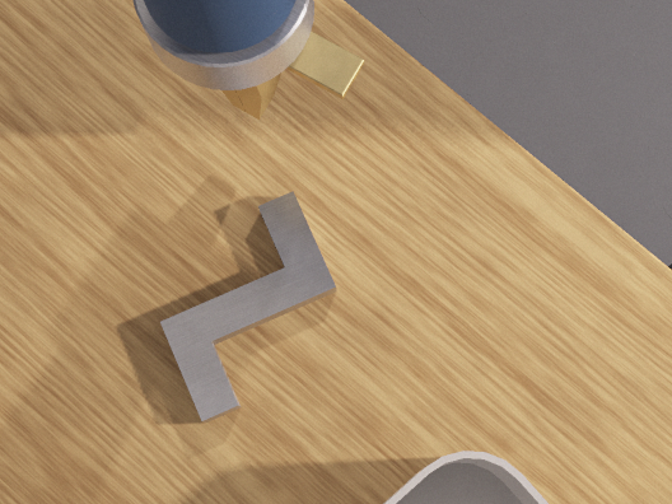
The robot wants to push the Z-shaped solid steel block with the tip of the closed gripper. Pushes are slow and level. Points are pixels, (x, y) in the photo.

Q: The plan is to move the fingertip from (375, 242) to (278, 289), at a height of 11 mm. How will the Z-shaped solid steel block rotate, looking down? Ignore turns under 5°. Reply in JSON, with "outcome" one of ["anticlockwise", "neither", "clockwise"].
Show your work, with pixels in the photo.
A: In the photo, it goes mostly left.
The center of mass is at (249, 306).
The push's line passes through the center of mass.
Pushing left, through the center of mass, slides it with almost no turn.
Answer: {"outcome": "neither"}
